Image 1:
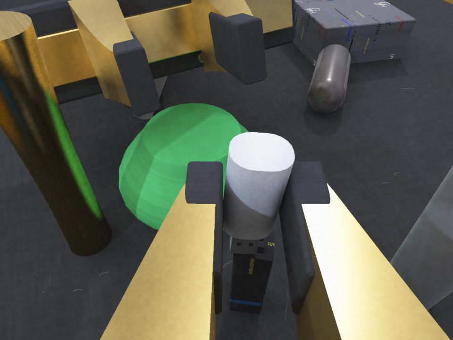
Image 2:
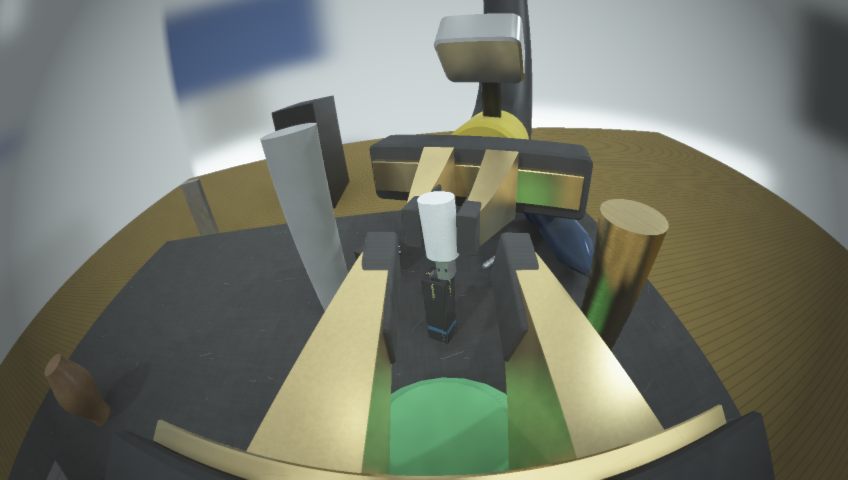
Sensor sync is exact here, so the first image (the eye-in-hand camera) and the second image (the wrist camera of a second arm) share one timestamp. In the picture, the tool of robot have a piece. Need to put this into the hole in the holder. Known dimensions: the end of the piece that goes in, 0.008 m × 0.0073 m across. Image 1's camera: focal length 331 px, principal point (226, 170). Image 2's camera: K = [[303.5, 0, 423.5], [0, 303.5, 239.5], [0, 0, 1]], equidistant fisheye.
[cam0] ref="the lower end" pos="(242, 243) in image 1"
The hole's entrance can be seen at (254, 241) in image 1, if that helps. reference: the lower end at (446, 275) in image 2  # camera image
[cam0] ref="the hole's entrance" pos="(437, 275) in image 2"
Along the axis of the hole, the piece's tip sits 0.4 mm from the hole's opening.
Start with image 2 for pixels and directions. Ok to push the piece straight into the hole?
No. Swing the piece's upper end 3° to the right, pivoting on its lower end. Twist it 8° clockwise, as seen from its upper end. Shift the piece 4.0 mm to the left and 0.5 mm away from the viewer. Then slide it straight in.
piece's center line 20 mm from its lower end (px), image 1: (250, 204)
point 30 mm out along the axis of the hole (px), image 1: (264, 177)
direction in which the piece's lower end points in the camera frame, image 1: [-0.08, 0.69, 0.72]
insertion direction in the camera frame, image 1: [-0.02, 0.70, 0.72]
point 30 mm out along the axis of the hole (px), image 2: (432, 220)
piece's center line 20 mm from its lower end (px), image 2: (441, 239)
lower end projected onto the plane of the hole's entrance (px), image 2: (446, 275)
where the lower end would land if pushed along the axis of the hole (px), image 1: (242, 244)
